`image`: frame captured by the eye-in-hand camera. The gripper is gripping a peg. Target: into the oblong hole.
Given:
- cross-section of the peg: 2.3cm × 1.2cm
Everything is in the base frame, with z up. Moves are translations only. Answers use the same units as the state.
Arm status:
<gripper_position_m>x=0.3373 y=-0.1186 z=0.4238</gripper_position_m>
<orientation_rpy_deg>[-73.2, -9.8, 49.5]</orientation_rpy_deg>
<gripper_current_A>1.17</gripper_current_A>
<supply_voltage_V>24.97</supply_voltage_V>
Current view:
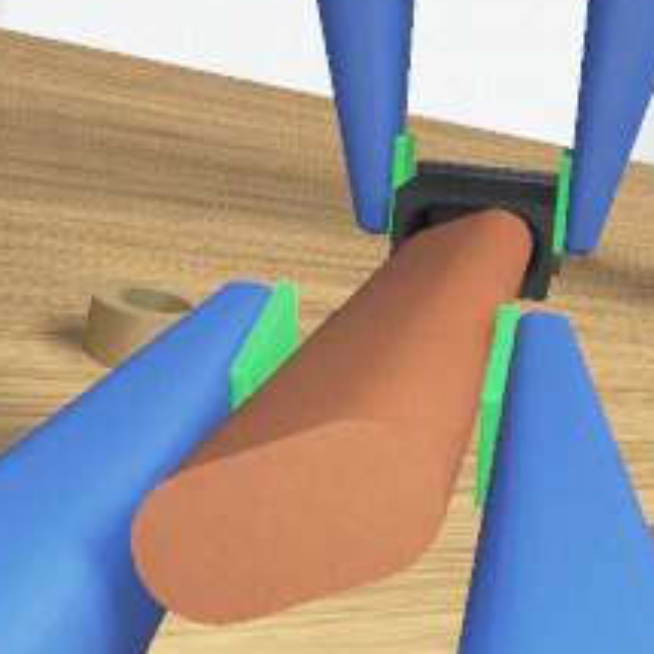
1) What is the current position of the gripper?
x=0.3373 y=-0.1186 z=0.4238
